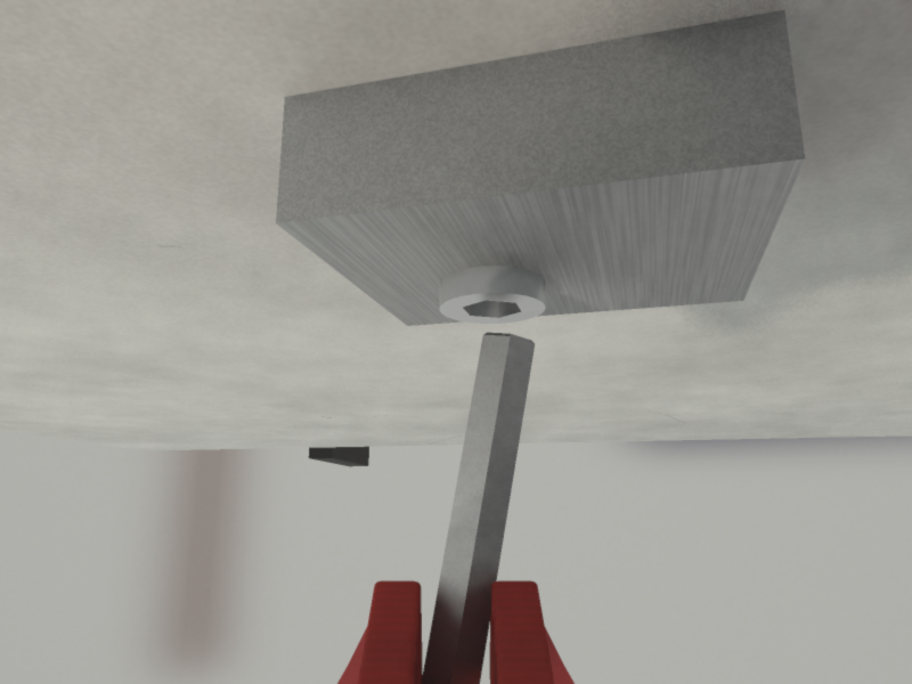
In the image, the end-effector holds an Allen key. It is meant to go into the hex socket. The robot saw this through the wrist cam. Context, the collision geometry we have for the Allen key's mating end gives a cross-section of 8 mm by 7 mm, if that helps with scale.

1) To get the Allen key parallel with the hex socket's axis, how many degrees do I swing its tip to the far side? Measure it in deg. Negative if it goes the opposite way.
2
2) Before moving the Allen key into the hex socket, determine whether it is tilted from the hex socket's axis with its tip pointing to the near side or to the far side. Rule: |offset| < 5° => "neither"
neither
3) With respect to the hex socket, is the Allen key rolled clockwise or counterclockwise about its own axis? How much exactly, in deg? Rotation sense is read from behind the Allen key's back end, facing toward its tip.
clockwise, 15°
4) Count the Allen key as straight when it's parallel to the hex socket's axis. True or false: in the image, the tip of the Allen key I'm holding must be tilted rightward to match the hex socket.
False
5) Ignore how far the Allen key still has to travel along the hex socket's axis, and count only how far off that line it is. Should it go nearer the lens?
Yes
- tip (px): [508, 338]
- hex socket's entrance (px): [492, 309]
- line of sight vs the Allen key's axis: 78°
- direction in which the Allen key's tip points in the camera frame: [0.18, -0.97, 0.19]
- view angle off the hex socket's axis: 73°
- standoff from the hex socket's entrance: 3.5 mm
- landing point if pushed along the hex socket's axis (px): [508, 313]
